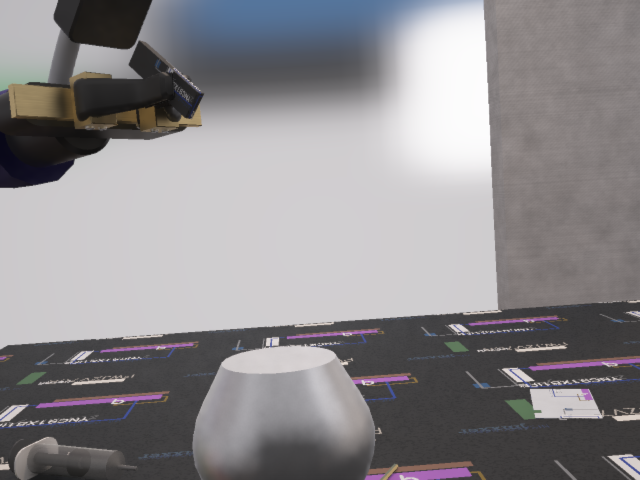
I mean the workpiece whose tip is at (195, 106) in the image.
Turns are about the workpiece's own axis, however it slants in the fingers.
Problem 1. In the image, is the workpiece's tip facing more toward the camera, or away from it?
toward
